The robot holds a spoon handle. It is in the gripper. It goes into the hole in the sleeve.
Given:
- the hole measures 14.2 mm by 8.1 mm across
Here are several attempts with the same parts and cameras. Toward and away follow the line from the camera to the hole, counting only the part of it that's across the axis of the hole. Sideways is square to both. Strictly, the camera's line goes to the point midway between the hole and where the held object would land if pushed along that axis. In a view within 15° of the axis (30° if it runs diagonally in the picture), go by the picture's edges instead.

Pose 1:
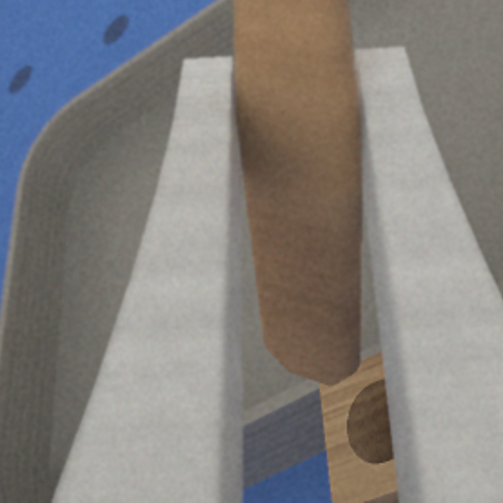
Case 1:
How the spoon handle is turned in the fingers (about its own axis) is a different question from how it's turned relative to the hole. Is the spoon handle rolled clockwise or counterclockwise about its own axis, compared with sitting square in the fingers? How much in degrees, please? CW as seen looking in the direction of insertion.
clockwise, 22 deg
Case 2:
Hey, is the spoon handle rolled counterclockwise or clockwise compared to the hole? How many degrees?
clockwise, 24 deg
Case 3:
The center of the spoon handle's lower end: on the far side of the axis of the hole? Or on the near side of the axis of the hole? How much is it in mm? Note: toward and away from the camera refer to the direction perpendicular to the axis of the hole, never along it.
far side, 2.2 mm
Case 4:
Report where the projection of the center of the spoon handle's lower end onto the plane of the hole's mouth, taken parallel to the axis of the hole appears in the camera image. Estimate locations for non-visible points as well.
(383, 411)

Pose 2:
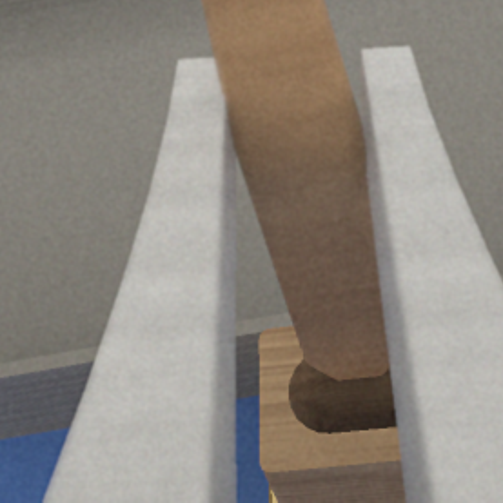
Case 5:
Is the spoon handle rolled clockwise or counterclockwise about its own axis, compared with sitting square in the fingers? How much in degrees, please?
0 deg
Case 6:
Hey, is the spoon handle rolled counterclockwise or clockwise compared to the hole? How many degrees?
0 deg
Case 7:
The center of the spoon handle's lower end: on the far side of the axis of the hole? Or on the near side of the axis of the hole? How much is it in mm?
far side, 1.8 mm
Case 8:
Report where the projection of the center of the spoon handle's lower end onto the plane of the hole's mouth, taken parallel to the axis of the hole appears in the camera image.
(358, 368)

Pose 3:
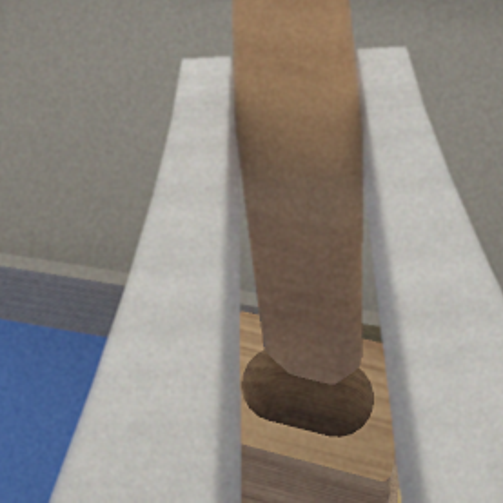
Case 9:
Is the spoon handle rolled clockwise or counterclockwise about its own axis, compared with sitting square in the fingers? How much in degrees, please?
clockwise, 17 deg
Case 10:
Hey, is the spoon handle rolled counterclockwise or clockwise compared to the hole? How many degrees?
0 deg
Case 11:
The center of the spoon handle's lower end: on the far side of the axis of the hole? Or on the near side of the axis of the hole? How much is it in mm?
near side, 2.0 mm
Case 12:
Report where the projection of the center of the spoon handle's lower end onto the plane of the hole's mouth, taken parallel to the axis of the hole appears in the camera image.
(315, 409)

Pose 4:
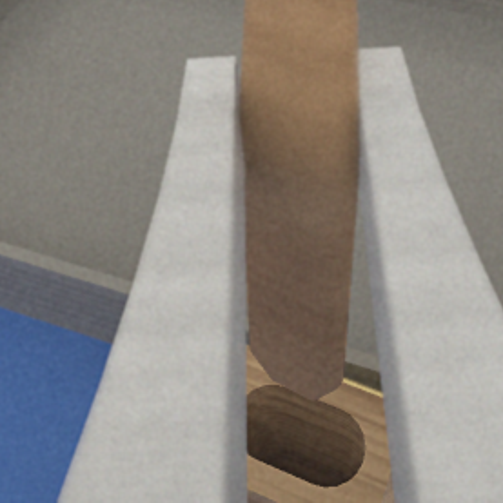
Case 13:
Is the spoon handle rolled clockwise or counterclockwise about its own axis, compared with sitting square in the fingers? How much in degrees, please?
clockwise, 29 deg
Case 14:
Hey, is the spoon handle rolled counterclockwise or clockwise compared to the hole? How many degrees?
clockwise, 5 deg
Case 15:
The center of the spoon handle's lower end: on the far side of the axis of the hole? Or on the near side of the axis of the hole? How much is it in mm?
near side, 0.1 mm
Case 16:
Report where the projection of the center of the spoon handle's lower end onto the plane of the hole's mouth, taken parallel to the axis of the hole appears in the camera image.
(298, 434)

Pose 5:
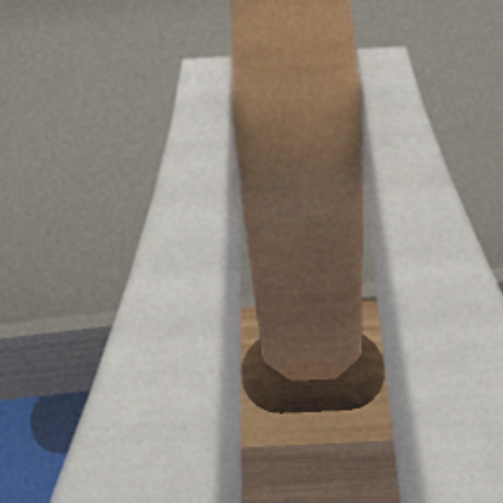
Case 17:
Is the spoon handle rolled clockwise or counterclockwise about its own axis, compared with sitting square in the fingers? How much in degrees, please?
0 deg
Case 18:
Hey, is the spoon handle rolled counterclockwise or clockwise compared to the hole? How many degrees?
0 deg
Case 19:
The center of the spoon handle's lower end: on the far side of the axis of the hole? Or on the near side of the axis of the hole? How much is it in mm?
0.0 mm
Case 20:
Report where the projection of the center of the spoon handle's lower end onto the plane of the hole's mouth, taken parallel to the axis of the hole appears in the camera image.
(312, 369)

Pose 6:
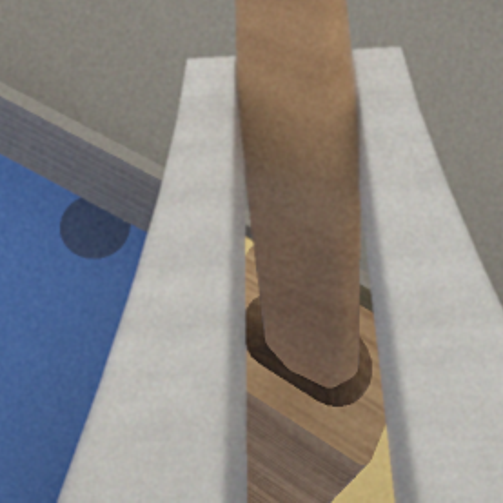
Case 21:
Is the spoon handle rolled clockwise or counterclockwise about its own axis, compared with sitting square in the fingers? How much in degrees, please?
clockwise, 29 deg
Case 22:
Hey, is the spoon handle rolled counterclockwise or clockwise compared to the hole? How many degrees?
0 deg
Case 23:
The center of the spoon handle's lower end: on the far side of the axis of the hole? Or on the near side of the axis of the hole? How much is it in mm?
near side, 1.9 mm
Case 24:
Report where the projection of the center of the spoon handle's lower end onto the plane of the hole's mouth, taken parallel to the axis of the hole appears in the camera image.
(310, 372)

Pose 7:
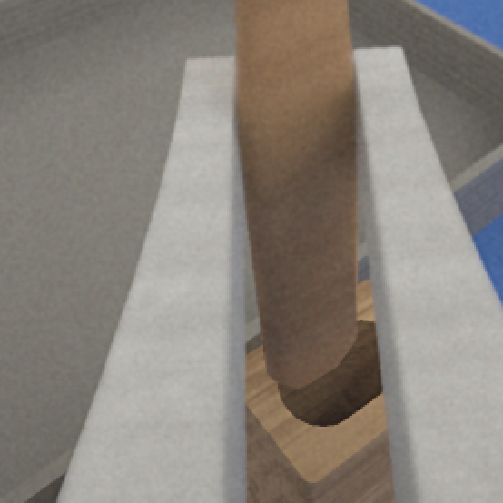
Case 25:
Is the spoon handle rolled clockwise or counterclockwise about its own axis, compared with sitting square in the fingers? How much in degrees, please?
counterclockwise, 27 deg
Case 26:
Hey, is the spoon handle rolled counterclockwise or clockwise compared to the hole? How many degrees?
clockwise, 9 deg
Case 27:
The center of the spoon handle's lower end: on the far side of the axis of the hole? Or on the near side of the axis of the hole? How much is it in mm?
near side, 1.0 mm
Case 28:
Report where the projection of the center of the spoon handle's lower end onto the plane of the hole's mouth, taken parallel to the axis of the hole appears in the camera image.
(312, 373)

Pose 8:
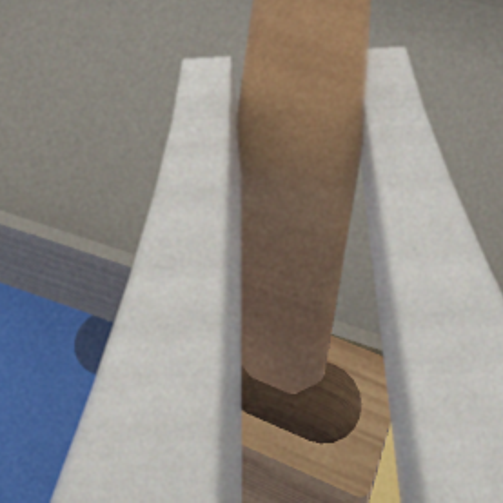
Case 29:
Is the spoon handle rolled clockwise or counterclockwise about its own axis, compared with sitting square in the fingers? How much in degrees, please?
clockwise, 23 deg
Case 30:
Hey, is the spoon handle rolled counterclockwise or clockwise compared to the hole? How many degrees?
0 deg
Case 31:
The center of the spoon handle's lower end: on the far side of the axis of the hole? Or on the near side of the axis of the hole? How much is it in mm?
near side, 0.7 mm
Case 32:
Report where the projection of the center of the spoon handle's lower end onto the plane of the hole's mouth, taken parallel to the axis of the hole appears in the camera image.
(273, 393)
